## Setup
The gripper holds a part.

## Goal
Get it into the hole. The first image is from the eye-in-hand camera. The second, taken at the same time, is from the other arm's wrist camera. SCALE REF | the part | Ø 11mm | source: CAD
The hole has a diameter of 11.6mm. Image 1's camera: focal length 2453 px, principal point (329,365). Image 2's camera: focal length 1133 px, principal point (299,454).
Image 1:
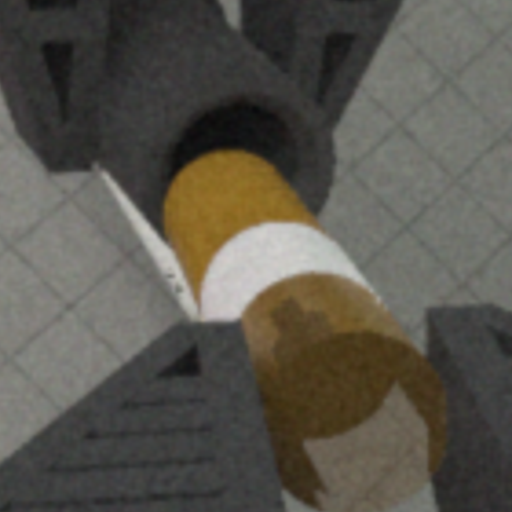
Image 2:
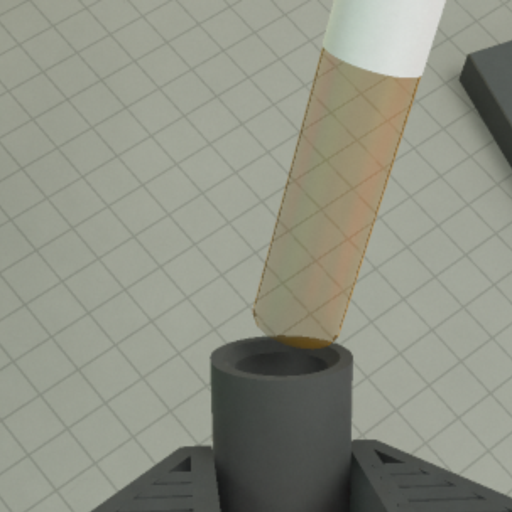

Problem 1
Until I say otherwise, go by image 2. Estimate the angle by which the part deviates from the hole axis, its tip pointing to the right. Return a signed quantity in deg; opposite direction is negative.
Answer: -14

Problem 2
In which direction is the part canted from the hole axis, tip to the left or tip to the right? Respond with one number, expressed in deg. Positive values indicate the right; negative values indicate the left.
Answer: -14

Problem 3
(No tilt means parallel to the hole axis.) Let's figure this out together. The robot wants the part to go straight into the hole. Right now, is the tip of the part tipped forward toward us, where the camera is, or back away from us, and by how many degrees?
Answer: Back away from us, 10 degrees.

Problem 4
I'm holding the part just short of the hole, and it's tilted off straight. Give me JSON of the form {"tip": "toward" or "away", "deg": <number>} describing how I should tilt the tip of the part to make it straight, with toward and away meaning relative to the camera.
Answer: {"tip": "toward", "deg": 10}

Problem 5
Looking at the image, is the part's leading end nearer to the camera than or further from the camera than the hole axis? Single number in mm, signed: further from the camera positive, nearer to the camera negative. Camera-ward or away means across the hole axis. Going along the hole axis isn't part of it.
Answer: 2.6

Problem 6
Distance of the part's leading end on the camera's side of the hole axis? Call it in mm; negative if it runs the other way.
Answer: -2.6

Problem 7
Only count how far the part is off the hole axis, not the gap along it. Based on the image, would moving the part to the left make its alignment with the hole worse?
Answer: No

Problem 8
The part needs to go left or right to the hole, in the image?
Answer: Left

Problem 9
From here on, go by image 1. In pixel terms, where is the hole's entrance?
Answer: (239,173)

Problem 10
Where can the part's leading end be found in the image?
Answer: (228,214)

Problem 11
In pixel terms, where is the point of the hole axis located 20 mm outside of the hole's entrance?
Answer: (325,265)

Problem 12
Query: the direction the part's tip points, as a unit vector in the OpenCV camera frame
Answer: [-0.15, -0.24, 0.96]

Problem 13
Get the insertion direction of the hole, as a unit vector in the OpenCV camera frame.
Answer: [-0.36, -0.42, 0.83]

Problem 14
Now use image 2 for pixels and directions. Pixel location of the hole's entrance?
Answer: (281,356)

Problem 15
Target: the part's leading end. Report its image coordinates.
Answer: (294,327)

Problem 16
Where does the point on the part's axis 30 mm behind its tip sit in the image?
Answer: (364,88)

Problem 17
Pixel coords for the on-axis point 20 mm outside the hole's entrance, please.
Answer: (280,190)

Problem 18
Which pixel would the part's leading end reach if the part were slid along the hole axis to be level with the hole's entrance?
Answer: (294,350)

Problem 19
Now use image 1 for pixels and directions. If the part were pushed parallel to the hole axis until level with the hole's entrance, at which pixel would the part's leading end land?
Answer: (217,202)

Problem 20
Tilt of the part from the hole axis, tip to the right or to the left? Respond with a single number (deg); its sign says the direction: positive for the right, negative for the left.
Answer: 12

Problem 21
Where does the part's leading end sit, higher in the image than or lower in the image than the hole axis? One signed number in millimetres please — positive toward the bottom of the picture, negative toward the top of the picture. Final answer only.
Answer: 2.3

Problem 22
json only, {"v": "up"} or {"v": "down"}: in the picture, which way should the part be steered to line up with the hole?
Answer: {"v": "up"}
